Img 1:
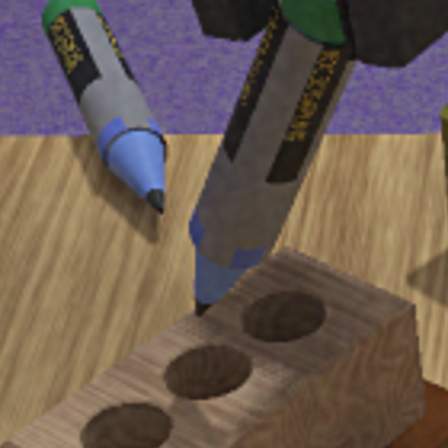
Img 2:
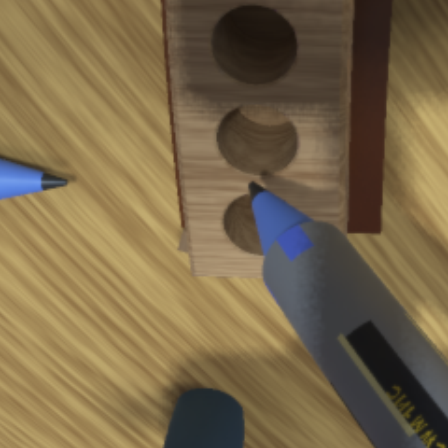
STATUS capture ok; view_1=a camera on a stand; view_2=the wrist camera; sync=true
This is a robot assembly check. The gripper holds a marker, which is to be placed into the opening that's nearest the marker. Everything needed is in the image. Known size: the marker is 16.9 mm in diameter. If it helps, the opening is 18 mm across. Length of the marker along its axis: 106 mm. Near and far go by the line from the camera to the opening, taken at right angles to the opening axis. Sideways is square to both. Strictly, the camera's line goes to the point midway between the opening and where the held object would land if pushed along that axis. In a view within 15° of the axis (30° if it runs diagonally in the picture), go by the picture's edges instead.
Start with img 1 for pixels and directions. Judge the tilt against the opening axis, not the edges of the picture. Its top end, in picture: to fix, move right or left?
left
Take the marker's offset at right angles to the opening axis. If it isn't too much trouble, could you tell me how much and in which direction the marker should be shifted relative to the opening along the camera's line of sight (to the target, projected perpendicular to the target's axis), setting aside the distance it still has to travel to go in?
1 mm away from the camera
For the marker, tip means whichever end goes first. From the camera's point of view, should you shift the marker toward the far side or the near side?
The far side
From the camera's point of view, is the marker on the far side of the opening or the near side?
The near side
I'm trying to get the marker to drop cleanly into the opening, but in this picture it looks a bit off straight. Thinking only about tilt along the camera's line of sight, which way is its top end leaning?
Toward the camera
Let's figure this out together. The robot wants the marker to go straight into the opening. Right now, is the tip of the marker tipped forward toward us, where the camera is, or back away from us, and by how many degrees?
Back away from us, 21 degrees.
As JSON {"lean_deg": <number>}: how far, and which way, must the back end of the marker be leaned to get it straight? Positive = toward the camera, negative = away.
{"lean_deg": -21}
